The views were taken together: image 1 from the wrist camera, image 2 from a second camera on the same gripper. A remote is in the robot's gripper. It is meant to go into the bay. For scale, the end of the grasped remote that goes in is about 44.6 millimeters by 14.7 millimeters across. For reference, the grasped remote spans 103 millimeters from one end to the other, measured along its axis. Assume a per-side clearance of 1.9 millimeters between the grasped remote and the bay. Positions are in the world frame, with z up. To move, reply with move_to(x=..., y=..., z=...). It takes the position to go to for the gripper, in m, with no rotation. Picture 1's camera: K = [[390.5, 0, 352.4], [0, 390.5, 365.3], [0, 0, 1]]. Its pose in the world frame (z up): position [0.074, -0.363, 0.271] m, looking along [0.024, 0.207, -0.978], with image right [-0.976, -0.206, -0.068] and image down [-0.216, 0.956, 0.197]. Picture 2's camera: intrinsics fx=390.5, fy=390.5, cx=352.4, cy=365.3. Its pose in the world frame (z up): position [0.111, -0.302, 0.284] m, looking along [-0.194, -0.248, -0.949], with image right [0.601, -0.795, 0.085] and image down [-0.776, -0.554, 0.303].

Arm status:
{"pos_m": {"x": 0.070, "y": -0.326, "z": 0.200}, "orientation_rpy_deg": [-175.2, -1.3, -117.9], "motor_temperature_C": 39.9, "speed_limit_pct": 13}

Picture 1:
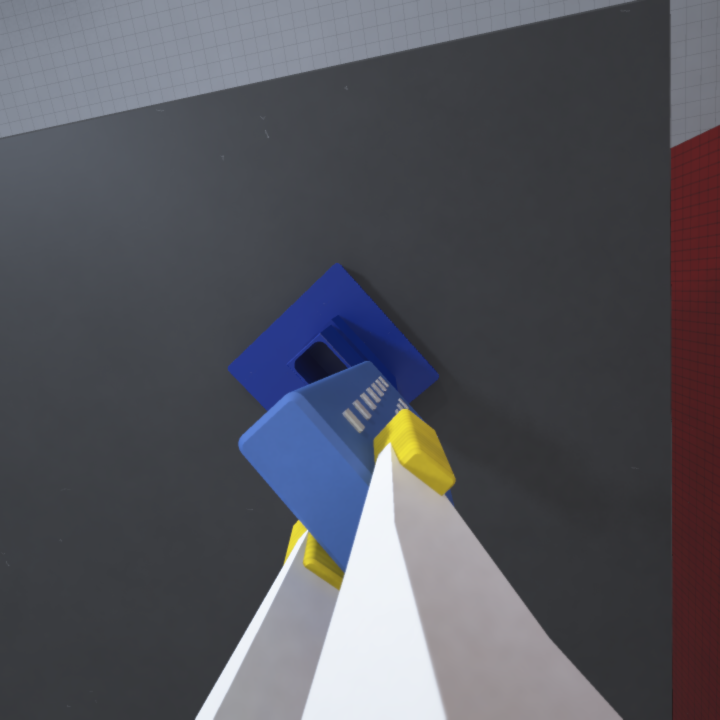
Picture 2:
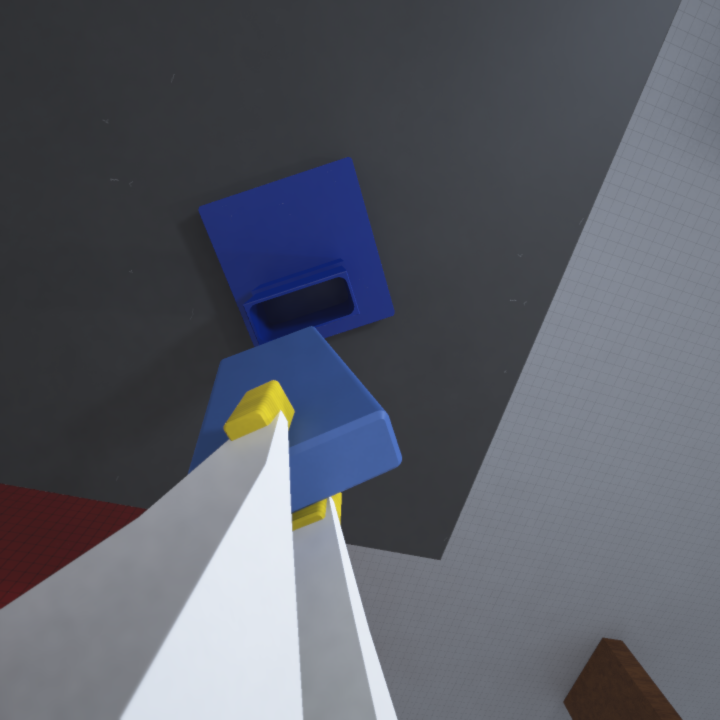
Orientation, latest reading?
[-175.2, -1.3, -117.9]
